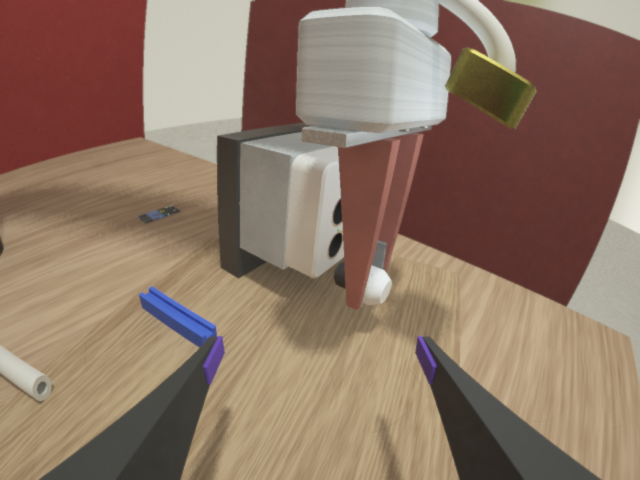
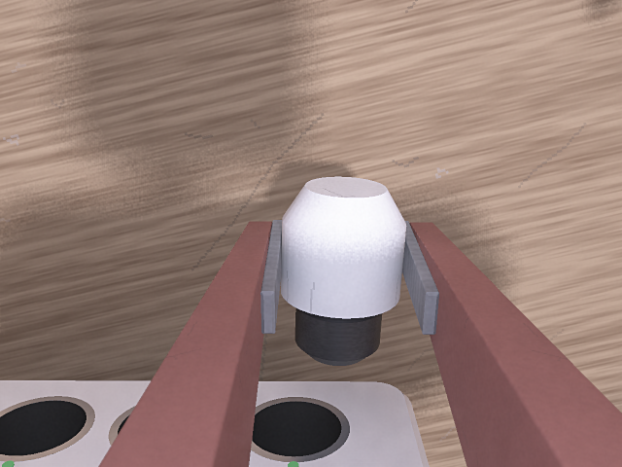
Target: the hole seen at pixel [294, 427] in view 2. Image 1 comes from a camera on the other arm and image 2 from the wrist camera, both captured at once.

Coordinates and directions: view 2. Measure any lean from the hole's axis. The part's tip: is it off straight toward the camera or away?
Away, by 2°.

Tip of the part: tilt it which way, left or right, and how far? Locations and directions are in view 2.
2° to the right

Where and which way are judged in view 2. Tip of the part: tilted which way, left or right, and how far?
2° to the left

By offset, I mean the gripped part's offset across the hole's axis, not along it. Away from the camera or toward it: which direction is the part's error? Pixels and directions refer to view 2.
Away from the camera.
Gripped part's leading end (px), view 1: x=338, y=271
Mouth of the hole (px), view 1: x=335, y=245
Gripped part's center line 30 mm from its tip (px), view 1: x=377, y=288
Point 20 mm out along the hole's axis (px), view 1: x=360, y=255
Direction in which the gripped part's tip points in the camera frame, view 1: [-0.81, -0.32, 0.49]
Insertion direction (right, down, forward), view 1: [-0.82, -0.35, 0.45]
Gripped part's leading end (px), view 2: x=336, y=350
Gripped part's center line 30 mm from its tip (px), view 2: x=344, y=218
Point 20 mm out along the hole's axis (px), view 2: x=294, y=336
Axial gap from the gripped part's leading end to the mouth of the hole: 10.1 mm
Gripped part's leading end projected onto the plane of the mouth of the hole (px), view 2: x=335, y=391
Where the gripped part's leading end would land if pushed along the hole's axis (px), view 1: x=326, y=266
